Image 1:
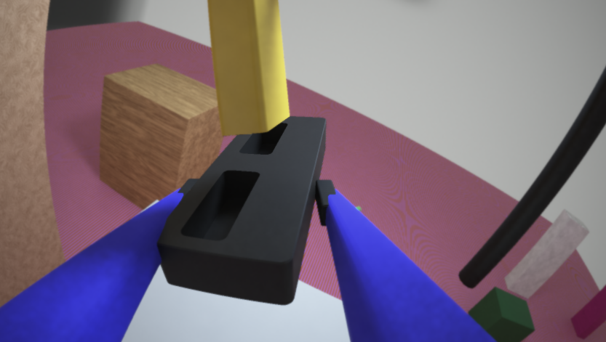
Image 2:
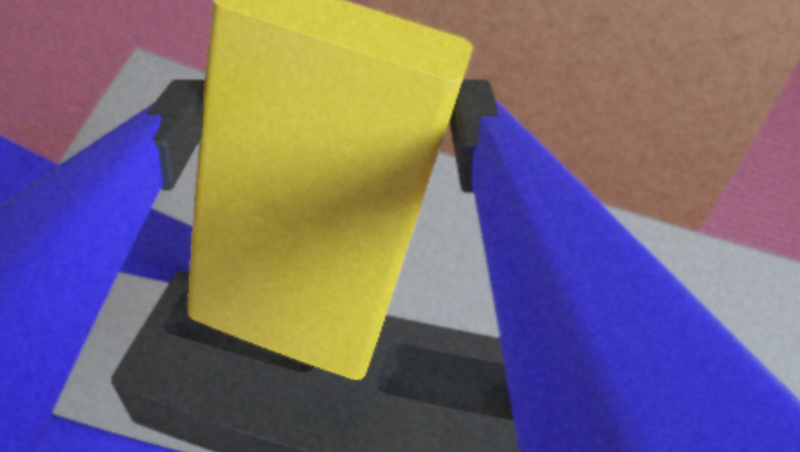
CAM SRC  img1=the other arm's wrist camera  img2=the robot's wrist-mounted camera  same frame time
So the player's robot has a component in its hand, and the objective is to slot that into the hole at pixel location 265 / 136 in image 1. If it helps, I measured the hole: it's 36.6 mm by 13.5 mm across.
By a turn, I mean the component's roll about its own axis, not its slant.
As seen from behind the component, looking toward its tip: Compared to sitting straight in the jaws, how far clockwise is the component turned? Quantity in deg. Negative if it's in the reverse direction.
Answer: +14
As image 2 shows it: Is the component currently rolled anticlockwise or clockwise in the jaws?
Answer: Clockwise
